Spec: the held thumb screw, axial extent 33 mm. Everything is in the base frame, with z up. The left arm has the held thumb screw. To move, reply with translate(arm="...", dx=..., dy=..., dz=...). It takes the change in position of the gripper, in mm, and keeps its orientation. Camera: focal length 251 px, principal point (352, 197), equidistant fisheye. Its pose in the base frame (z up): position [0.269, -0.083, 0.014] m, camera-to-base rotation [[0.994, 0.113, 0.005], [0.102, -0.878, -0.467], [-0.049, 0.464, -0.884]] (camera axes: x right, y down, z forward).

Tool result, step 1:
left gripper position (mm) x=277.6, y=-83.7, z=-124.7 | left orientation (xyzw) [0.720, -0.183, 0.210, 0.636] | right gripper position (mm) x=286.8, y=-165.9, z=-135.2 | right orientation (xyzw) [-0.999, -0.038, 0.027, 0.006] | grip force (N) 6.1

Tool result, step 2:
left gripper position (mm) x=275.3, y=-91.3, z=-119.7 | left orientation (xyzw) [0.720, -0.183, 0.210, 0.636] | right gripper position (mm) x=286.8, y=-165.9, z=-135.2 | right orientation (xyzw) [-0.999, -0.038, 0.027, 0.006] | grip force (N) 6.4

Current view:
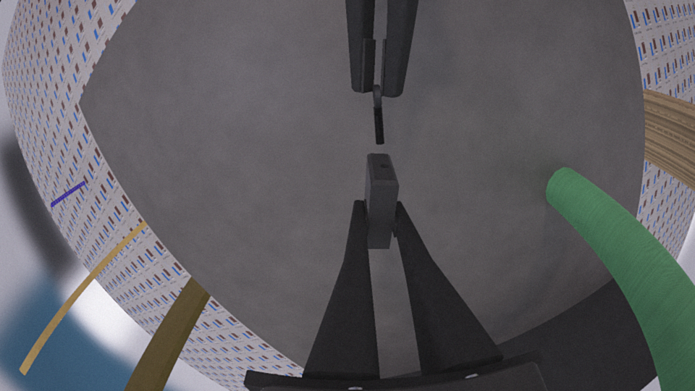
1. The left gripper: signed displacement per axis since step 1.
x=-2.3, y=-7.6, z=5.0
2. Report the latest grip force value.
6.4 N
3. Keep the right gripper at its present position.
translate(arm="right", dx=0.0, dy=0.0, dz=0.0)
